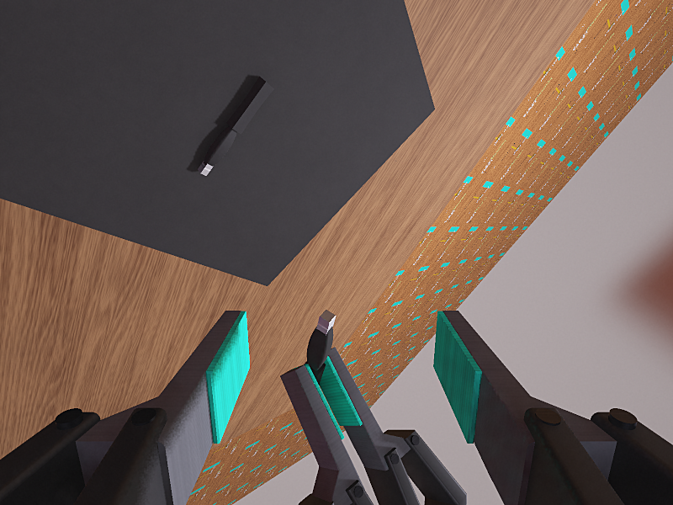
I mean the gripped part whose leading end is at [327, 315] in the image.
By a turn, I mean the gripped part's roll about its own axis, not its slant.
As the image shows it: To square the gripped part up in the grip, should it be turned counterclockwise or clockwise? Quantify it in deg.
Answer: Clockwise, 19°

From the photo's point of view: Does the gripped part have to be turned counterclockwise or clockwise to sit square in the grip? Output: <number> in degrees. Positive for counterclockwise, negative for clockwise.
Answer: -19

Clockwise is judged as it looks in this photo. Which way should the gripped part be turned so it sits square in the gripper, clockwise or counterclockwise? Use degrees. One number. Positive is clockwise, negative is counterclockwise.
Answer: 19
